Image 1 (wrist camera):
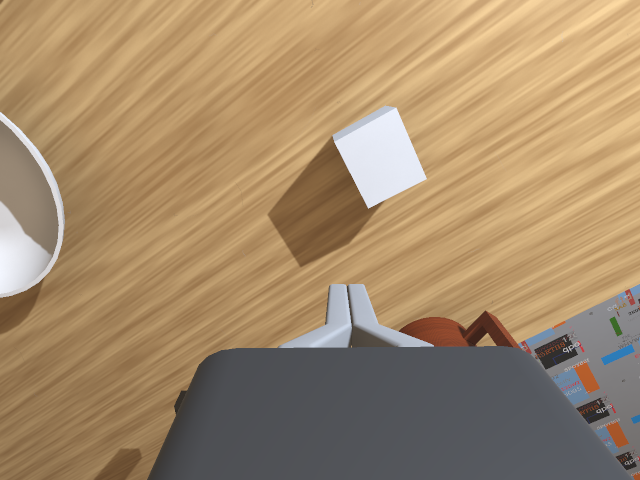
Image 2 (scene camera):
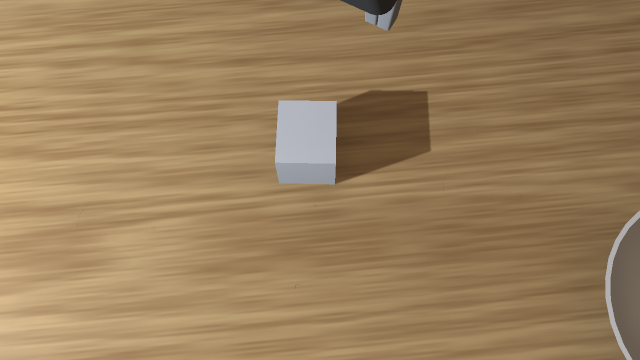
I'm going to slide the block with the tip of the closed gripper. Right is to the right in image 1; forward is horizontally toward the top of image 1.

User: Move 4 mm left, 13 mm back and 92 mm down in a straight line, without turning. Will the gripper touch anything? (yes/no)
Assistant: no
